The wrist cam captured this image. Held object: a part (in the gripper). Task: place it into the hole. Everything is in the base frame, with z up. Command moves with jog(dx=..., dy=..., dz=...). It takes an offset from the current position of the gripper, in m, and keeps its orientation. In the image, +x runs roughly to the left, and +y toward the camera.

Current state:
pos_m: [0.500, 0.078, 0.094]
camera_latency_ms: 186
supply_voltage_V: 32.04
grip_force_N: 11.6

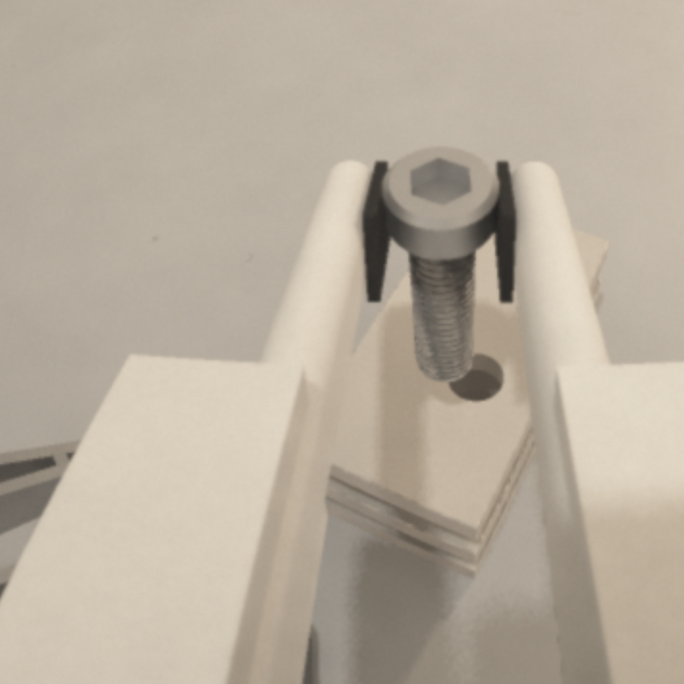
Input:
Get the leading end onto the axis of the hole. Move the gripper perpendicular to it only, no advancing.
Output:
jog(dx=-0.006, dy=-0.006, dz=0.000)
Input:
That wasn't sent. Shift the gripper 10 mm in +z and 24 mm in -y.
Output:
jog(dx=0.000, dy=-0.024, dz=0.010)
